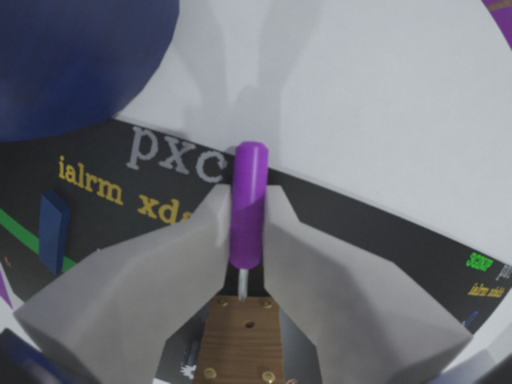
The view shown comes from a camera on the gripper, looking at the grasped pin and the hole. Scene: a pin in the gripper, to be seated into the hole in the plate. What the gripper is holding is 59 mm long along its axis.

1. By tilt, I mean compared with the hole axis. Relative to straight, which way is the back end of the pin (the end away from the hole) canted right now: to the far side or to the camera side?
Far side
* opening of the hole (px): (249, 324)

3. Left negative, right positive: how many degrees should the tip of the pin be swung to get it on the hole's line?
4°

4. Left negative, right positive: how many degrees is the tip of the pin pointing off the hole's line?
-4°
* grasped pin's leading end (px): (241, 305)
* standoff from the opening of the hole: 11.2 mm
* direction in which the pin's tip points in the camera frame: [-0.07, 1.00, 0.06]
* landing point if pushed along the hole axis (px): (242, 323)
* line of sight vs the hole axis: 37 degrees
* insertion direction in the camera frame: [-0.02, 0.94, 0.33]
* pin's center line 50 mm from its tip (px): (250, 169)

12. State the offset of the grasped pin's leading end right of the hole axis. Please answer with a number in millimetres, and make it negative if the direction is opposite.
-2.8

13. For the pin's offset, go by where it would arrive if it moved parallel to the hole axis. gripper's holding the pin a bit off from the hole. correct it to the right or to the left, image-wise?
to the right
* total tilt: 16 degrees
